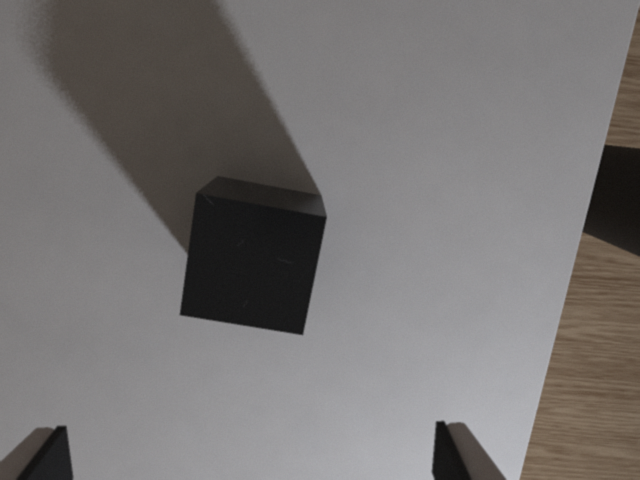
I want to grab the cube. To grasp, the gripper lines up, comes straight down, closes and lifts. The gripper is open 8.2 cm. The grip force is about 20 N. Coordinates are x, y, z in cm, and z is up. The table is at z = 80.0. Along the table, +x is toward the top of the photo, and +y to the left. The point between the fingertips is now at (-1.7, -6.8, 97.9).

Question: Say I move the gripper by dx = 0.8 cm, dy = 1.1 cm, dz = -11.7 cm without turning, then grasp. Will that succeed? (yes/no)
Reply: no

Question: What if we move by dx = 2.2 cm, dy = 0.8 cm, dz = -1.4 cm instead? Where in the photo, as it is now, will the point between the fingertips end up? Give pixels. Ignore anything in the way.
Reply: (224, 332)

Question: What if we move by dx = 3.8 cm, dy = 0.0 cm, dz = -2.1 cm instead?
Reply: (257, 261)
